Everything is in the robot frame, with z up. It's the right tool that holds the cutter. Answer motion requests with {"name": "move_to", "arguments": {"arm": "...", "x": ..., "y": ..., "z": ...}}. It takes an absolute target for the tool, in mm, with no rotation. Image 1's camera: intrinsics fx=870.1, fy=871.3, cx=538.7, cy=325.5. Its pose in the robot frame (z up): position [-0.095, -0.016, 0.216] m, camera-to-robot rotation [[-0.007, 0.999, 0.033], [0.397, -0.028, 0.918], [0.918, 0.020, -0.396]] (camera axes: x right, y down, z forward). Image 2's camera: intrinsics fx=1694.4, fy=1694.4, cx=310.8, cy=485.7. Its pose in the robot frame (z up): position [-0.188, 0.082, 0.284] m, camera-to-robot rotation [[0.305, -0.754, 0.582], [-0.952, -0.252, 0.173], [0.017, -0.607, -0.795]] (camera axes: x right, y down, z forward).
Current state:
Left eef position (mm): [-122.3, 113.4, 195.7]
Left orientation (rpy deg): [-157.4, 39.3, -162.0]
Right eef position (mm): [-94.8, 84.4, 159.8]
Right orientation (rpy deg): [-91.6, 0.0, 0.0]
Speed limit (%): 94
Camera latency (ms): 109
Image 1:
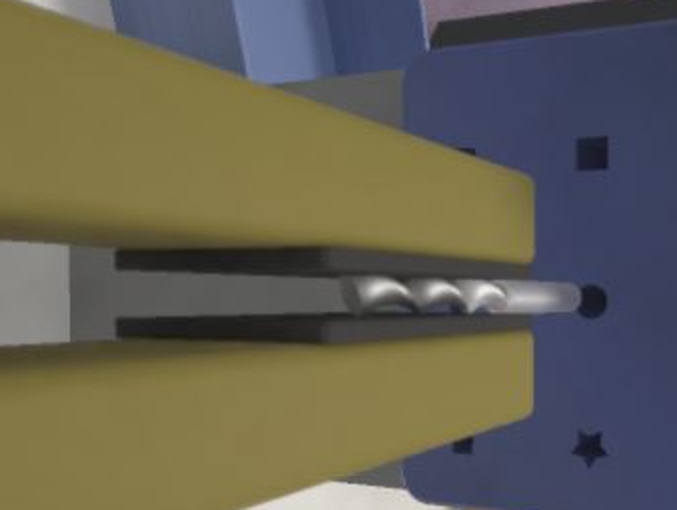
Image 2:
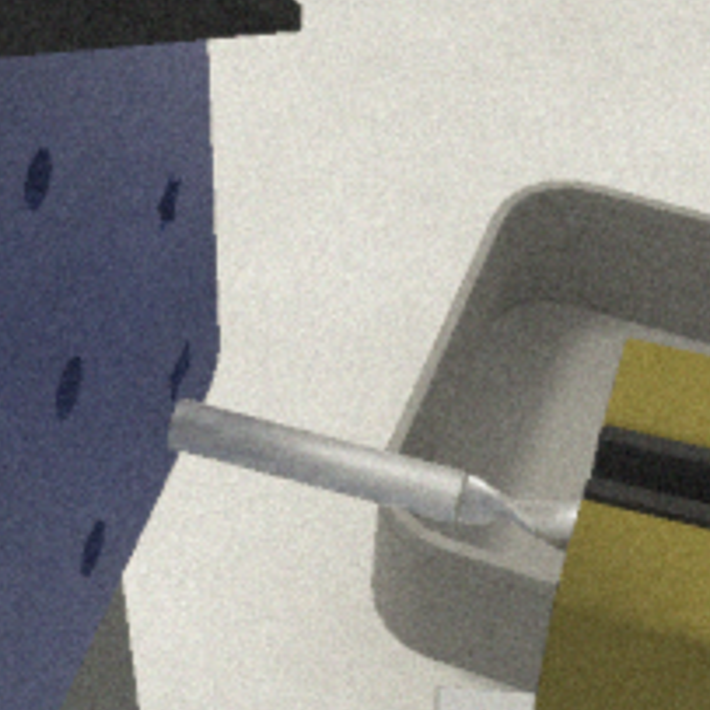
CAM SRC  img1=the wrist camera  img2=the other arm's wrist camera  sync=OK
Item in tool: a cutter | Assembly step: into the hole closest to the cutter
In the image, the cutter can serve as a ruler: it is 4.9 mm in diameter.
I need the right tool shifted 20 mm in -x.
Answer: {"name": "move_to", "arguments": {"arm": "right", "x": -114.8, "y": 84.4, "z": 159.8}}
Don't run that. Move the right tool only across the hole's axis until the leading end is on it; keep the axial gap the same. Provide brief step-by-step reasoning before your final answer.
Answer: Now at [-94.8, 84.4, 159.8]
Move by [0.8, 0.0, 0.0]
x: -94.8 + 0.8 = -94.0
y: 84.4 + 0.0 = 84.4
z: 159.8 + 0.0 = 159.8
Answer: {"name": "move_to", "arguments": {"arm": "right", "x": -94.0, "y": 84.4, "z": 159.8}}
